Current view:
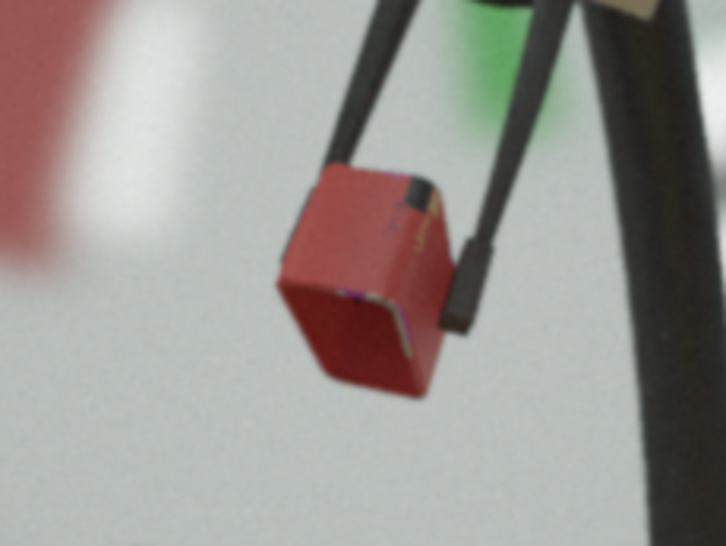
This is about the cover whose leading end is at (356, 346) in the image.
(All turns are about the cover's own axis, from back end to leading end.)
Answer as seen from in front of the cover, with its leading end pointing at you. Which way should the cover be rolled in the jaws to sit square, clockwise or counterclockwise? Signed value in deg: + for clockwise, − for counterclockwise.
17.3
